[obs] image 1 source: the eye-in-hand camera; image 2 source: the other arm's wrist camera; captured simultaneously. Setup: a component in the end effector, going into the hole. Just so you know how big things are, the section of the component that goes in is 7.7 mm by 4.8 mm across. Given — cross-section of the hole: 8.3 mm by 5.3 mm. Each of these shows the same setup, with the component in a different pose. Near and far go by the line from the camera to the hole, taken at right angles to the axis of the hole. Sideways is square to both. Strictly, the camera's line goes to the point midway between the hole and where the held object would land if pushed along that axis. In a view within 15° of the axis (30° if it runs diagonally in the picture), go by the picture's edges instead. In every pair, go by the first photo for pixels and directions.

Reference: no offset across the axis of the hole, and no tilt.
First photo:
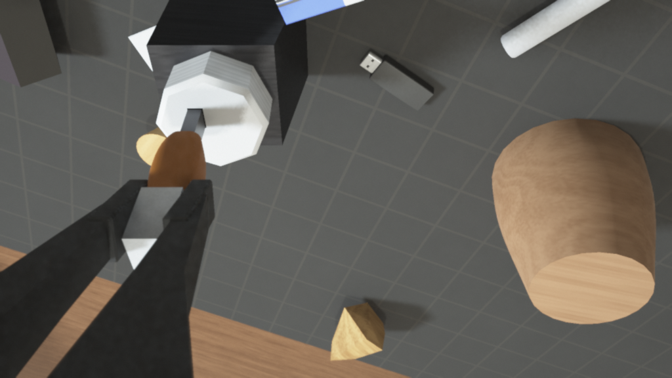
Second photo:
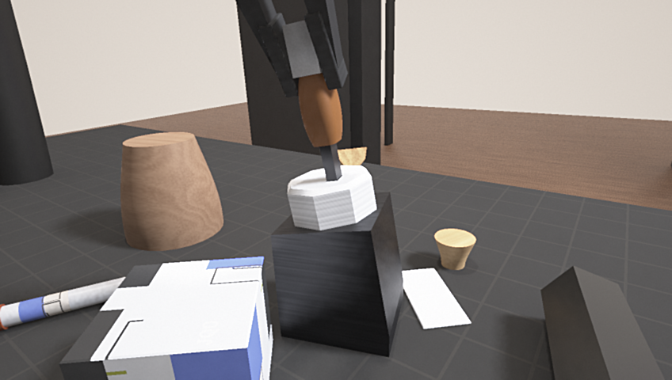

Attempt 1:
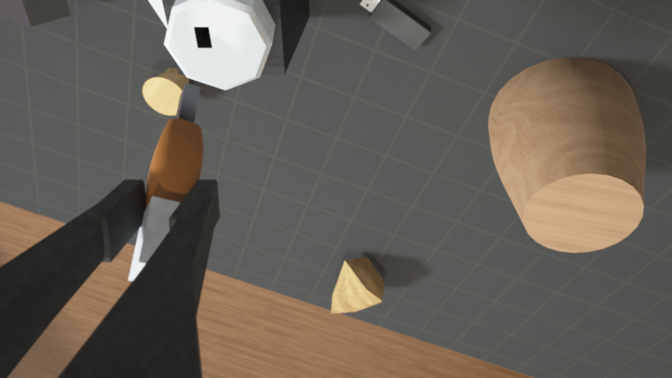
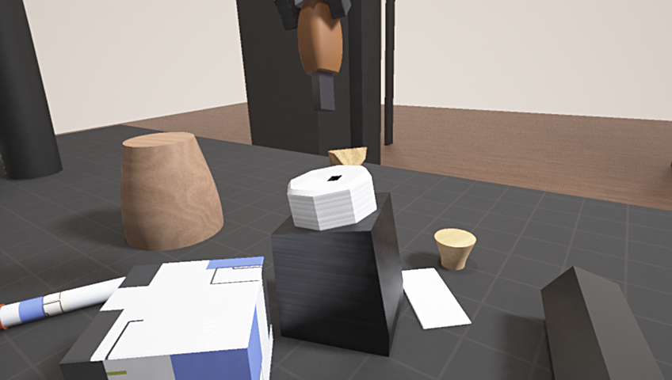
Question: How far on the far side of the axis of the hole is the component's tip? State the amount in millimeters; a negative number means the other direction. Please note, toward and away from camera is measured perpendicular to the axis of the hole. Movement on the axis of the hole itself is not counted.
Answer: 3
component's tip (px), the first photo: [190, 91]
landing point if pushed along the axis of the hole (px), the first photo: [205, 47]
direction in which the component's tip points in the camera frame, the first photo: [0.03, -0.88, 0.47]

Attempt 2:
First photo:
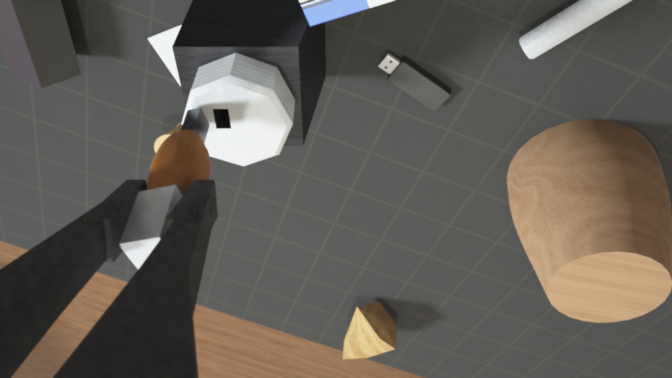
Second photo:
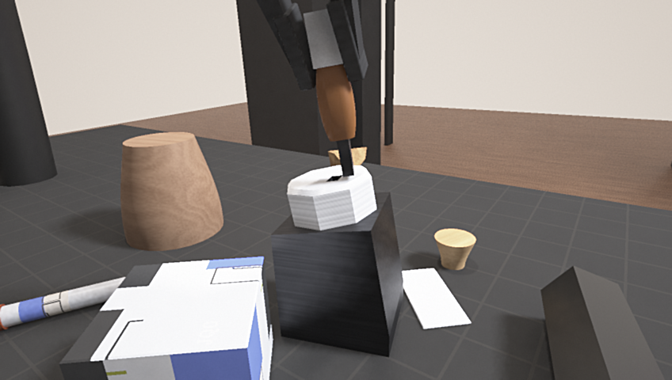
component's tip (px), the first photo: [198, 117]
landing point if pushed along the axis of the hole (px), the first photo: [199, 113]
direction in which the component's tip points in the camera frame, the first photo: [0.01, -0.69, 0.72]

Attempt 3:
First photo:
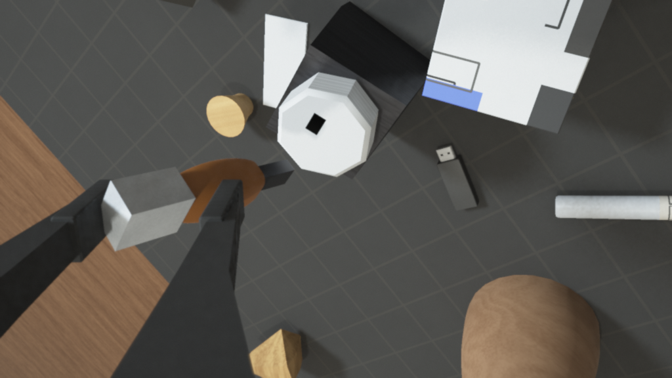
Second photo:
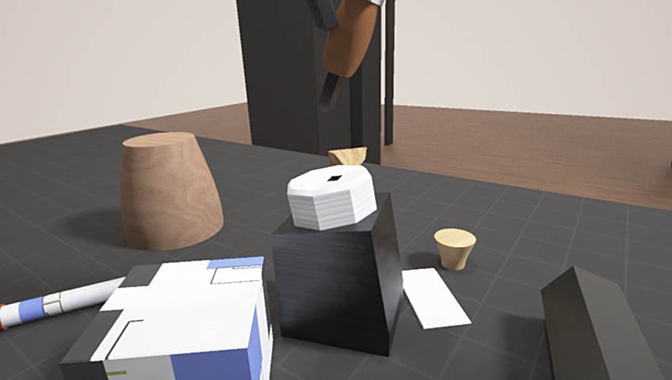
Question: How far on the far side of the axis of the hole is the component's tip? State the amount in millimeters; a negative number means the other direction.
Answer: 4
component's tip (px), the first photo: [286, 171]
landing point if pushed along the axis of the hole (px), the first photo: [310, 130]
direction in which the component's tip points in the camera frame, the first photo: [0.66, -0.21, 0.72]
